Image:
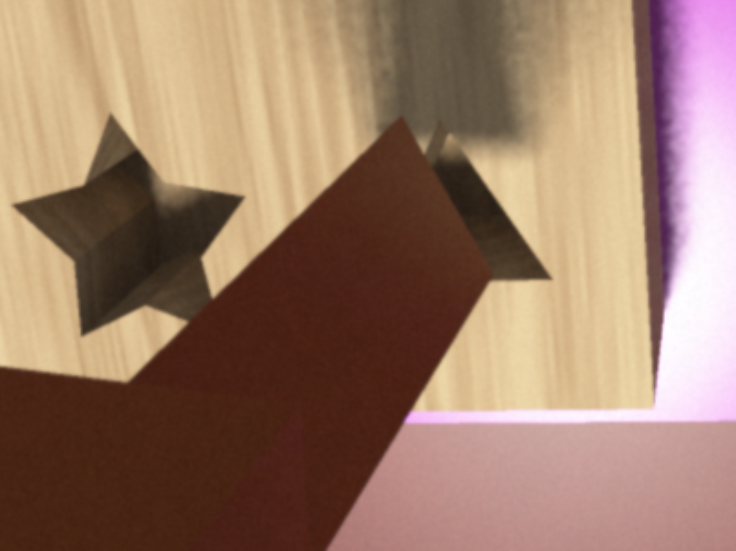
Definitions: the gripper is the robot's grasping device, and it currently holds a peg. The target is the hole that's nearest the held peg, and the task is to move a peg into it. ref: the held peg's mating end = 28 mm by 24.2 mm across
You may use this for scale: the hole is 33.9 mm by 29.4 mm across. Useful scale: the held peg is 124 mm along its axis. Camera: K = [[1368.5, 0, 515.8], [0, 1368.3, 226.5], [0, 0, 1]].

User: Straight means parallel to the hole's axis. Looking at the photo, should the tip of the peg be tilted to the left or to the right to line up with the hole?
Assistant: To the left.
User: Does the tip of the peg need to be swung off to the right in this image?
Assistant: No.
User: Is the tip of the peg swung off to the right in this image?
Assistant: Yes.
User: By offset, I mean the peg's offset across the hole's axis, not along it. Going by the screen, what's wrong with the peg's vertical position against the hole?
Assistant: It's high
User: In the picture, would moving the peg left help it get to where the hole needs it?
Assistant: No
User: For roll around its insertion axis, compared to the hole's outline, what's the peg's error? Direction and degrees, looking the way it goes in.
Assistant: Clockwise 6°
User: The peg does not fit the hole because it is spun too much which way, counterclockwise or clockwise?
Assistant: clockwise
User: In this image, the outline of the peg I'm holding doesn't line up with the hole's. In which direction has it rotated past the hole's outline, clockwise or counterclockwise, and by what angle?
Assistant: Clockwise, 6°.
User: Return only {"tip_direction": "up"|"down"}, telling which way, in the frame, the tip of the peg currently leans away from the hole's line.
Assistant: {"tip_direction": "up"}
